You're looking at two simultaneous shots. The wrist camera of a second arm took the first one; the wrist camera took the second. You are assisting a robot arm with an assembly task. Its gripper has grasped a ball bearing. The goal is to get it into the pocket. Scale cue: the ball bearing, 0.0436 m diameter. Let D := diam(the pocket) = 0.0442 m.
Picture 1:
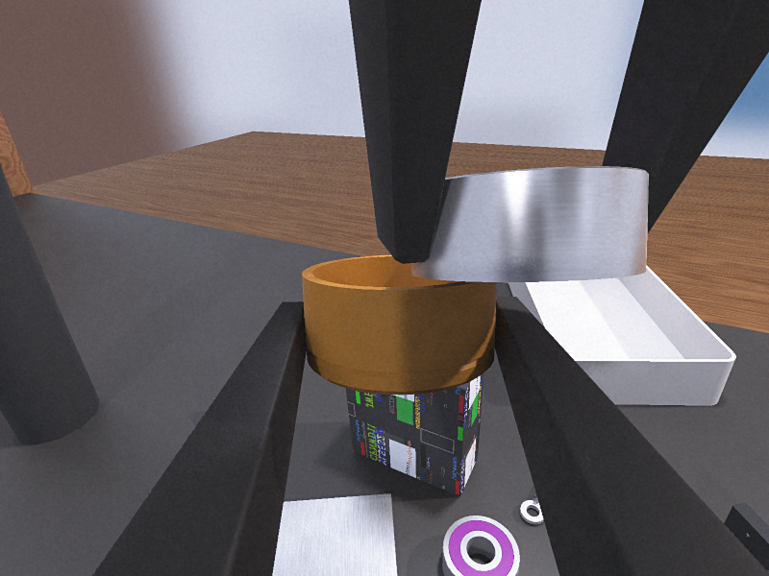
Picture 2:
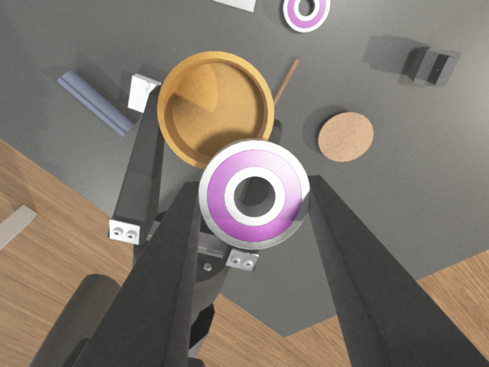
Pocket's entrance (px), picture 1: (398, 268)
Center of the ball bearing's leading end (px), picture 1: (520, 270)
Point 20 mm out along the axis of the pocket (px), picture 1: (397, 189)
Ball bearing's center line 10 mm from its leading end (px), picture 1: (520, 220)
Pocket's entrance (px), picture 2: (216, 114)
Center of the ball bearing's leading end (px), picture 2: (251, 187)
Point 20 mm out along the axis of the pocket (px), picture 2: (212, 118)
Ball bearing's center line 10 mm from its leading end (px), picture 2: (253, 192)
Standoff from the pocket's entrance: 3.7 mm
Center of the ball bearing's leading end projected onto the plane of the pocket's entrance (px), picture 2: (251, 185)
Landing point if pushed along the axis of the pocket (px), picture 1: (519, 288)
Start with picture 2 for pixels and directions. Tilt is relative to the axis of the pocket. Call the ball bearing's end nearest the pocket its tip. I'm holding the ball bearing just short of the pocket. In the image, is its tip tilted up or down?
Down
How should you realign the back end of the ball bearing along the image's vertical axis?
Tilt it down
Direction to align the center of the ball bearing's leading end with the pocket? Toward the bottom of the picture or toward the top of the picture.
Up
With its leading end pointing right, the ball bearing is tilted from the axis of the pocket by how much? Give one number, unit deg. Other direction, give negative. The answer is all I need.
-1
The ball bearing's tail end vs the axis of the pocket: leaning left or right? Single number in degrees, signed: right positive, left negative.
1
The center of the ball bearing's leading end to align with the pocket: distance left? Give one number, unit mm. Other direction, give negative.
15.1
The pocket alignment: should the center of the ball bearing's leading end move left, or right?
Left
